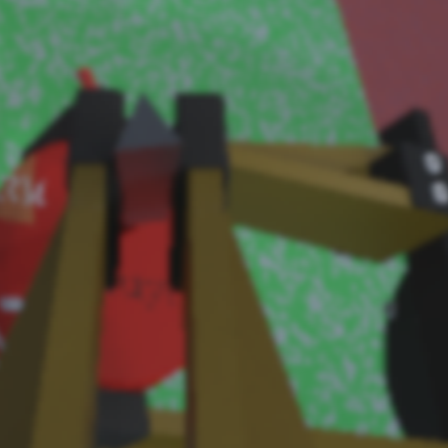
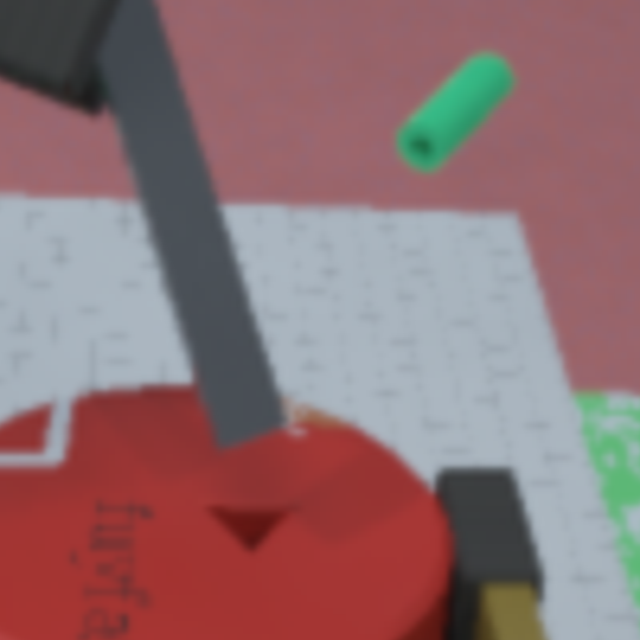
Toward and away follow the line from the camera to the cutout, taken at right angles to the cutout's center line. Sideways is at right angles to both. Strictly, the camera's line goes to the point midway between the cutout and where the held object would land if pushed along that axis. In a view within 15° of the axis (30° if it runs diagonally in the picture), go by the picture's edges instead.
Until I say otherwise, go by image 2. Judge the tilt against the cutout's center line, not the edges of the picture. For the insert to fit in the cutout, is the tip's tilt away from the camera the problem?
No
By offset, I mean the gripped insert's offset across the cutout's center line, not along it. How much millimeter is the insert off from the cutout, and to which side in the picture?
1 mm to the left
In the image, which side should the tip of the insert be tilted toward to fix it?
Left
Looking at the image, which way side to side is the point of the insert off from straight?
Right
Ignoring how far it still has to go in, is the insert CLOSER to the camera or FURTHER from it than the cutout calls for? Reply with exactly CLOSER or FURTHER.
CLOSER
